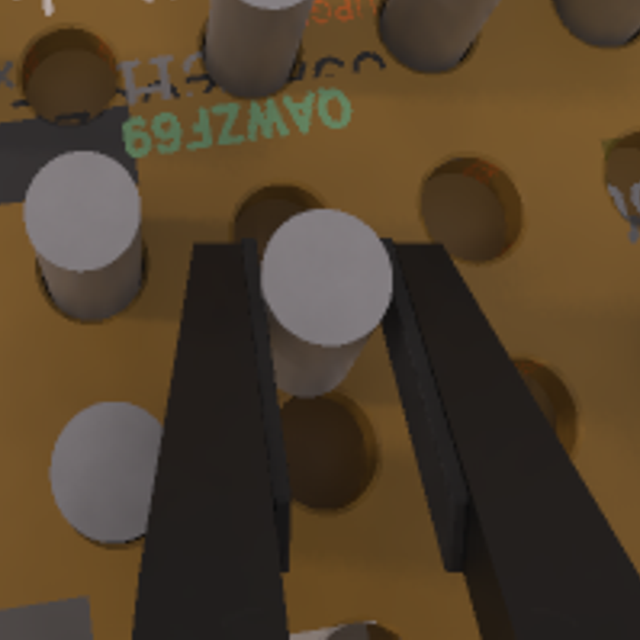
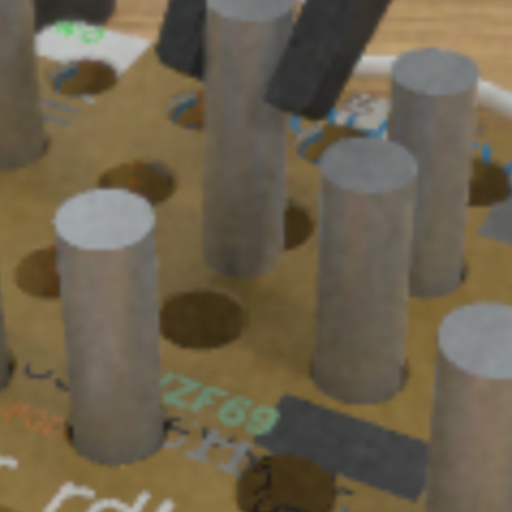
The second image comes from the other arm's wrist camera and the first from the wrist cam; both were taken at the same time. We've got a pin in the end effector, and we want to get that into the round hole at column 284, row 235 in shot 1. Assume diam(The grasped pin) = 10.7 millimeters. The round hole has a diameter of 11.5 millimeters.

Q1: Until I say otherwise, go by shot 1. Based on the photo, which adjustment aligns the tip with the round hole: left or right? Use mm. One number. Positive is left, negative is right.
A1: 1

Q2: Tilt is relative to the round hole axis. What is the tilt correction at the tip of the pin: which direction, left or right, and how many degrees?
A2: Left, 3.0°

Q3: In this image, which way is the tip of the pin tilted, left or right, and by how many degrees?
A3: Right, 3.0 degrees

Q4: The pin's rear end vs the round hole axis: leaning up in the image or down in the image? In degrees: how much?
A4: 1.2 deg up

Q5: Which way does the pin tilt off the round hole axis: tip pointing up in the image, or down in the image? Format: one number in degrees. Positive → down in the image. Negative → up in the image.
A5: 1.2

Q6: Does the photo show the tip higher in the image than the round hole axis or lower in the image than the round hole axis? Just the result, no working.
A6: Lower

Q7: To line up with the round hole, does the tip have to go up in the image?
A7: Yes
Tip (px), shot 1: (304, 342)
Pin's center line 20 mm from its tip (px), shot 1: (314, 313)
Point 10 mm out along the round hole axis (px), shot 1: (292, 218)
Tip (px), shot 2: (242, 250)
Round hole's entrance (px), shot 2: (201, 316)
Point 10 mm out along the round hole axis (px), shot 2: (199, 255)
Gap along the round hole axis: 3 mm
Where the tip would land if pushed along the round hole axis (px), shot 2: (242, 265)
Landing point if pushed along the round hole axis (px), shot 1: (301, 345)

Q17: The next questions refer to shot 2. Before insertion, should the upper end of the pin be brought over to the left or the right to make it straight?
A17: left

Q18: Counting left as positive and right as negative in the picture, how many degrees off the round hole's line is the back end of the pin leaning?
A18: -1.7°
